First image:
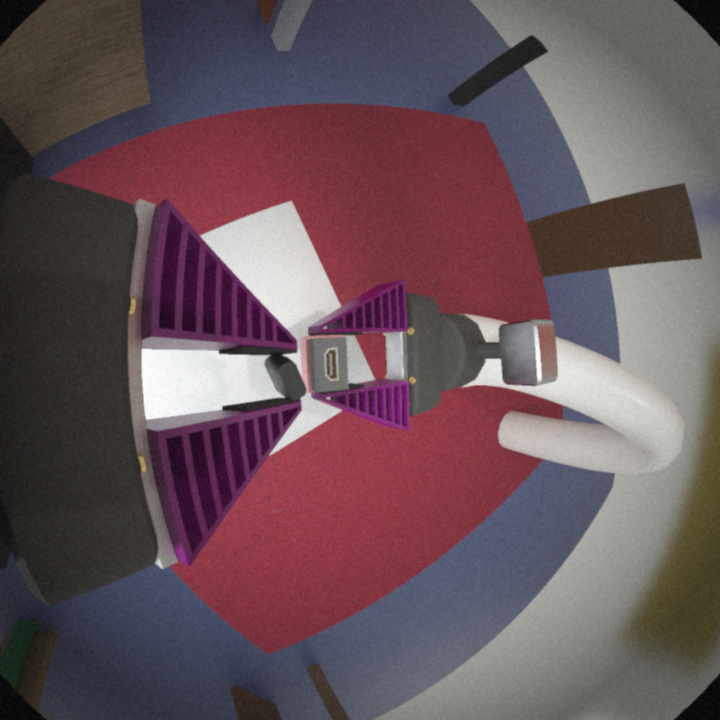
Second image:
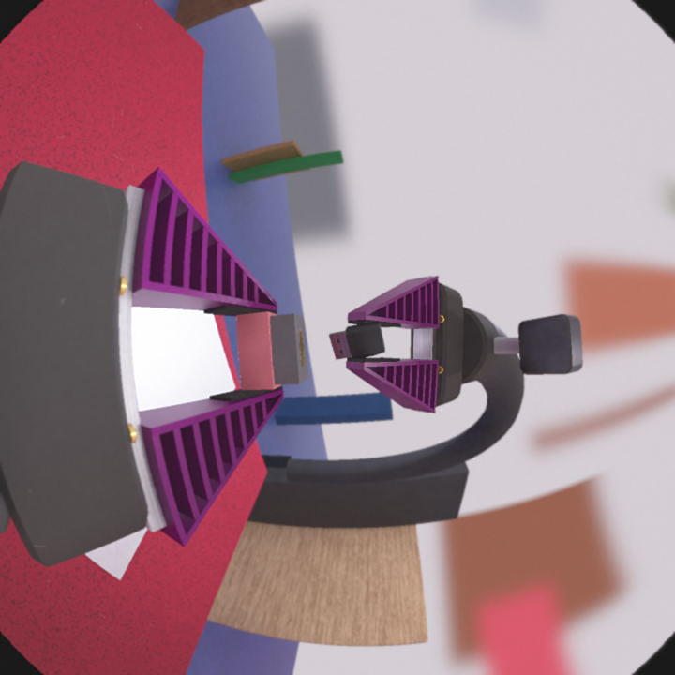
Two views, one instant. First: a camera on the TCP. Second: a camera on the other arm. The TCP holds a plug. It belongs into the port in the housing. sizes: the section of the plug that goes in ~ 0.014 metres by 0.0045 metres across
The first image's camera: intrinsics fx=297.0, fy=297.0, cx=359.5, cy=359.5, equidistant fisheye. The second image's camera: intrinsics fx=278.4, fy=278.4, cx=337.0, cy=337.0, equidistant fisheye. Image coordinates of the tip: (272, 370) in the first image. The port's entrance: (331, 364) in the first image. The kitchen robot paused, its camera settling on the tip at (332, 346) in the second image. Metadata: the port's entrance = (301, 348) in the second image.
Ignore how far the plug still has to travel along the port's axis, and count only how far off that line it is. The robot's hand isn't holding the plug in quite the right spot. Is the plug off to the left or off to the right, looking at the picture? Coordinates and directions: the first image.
It's off to the left.
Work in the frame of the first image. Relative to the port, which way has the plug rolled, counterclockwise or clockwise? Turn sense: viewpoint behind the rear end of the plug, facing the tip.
Counterclockwise
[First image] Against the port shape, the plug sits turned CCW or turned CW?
CCW
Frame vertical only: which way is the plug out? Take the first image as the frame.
Toward the bottom
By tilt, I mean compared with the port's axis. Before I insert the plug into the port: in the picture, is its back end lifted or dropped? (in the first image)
Dropped
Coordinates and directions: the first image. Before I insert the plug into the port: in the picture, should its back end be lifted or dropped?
Lifted
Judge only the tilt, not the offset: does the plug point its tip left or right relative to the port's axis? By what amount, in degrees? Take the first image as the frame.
10° left
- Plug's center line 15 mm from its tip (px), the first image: (283, 375)
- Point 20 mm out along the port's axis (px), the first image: (346, 366)
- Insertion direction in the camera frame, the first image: [-0.41, -0.04, 0.91]
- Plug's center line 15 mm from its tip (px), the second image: (360, 341)
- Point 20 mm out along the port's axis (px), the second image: (350, 344)
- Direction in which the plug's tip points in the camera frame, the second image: [-0.95, 0.17, 0.26]
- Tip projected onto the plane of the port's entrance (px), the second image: (315, 347)
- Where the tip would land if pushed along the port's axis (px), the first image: (269, 368)
